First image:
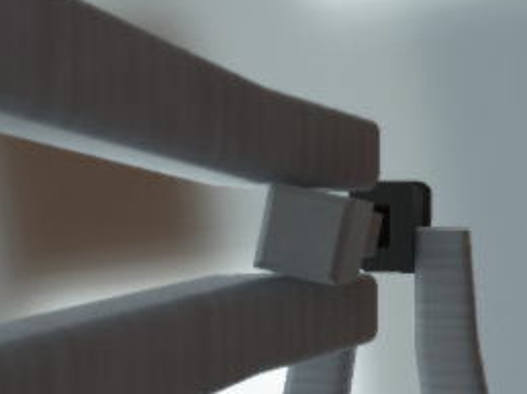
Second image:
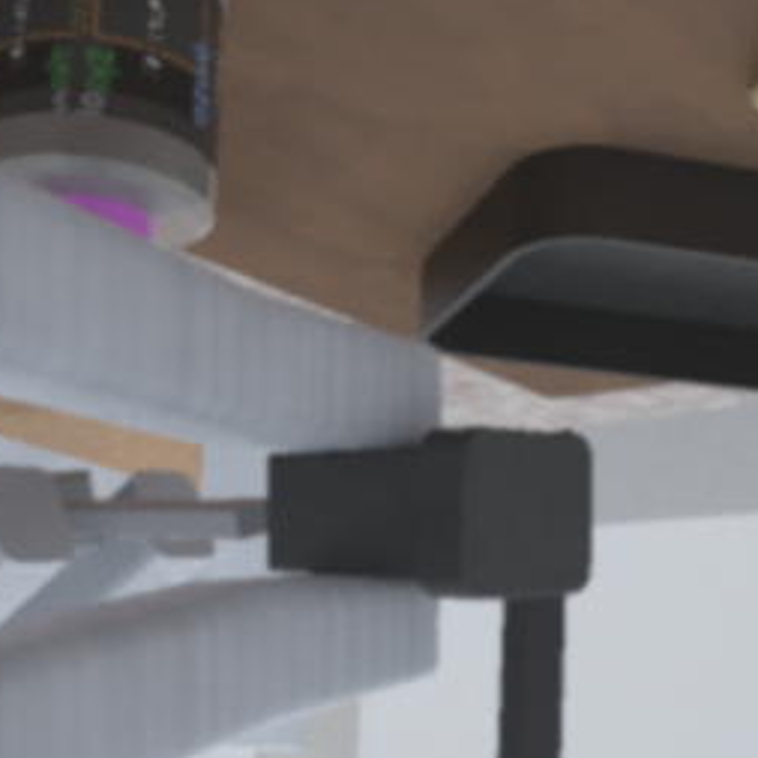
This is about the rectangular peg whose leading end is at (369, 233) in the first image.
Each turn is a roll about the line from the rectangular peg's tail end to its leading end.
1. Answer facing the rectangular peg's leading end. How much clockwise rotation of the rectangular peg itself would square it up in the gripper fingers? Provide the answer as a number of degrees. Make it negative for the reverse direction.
11
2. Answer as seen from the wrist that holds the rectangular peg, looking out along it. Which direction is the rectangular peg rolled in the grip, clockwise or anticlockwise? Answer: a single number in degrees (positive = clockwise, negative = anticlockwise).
11
